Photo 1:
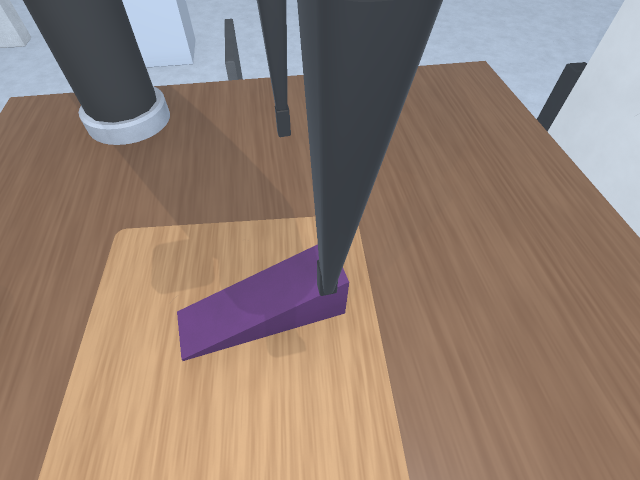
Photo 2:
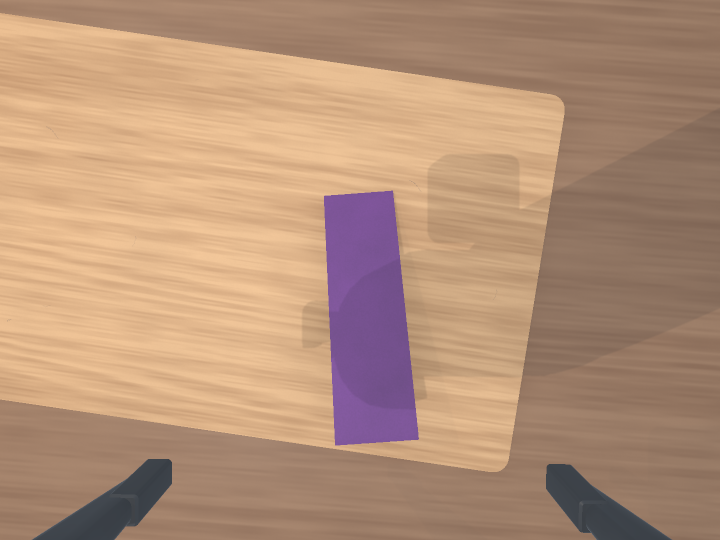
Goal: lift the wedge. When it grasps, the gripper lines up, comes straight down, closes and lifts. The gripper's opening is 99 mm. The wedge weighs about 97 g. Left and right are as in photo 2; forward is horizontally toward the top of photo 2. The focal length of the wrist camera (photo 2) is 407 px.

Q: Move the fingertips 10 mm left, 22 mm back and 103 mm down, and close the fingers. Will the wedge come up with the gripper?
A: Yes

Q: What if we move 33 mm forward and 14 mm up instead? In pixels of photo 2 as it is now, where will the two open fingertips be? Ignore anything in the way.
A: (142, 360) and (574, 365)
